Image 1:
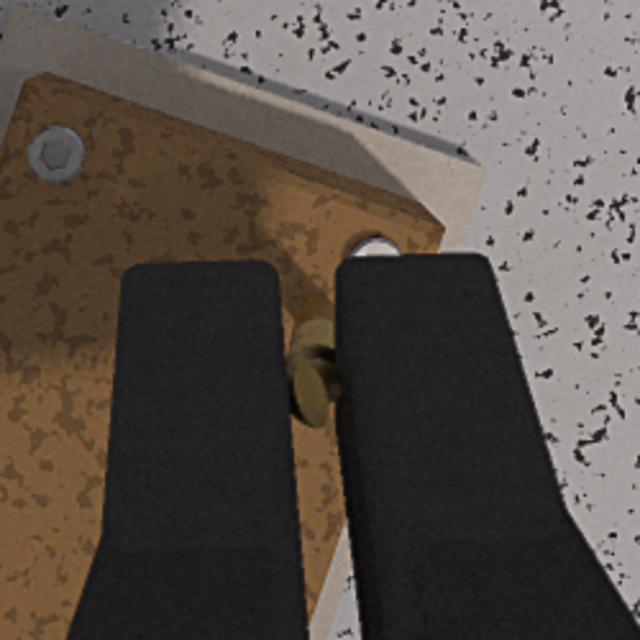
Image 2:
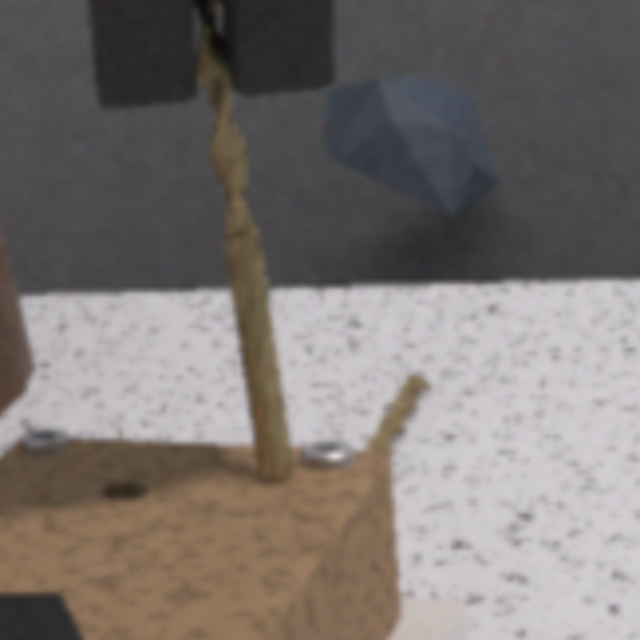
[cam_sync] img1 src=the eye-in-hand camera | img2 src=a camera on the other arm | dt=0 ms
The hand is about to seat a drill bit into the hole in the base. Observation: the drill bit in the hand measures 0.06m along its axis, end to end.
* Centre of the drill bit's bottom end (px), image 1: (316, 315)
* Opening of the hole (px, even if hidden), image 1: (148, 317)
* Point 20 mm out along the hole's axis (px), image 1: (137, 367)
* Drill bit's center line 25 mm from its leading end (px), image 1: (315, 339)
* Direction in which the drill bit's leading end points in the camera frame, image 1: [0.06, 0.16, 0.99]
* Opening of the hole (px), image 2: (125, 491)
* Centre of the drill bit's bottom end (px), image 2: (277, 477)
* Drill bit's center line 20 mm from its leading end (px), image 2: (249, 294)
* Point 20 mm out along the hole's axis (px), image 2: (109, 314)
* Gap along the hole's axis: 0.4 mm
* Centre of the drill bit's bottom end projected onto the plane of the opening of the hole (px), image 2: (277, 480)
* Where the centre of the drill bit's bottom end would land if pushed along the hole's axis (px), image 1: (316, 314)
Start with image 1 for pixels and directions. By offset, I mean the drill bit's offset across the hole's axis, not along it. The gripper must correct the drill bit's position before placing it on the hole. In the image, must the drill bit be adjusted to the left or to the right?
To the left
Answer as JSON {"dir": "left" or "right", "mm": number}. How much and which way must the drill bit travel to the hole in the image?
{"dir": "left", "mm": 16.2}
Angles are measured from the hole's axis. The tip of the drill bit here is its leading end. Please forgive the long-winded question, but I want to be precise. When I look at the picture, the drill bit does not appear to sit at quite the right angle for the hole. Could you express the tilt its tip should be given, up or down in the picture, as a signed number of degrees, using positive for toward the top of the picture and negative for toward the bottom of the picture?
+7°
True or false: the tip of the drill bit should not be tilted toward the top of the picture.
False
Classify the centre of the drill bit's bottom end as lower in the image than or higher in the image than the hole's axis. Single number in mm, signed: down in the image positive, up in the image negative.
-0.3
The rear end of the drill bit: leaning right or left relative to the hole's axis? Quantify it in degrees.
4° left
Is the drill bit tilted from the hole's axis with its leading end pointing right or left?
Right
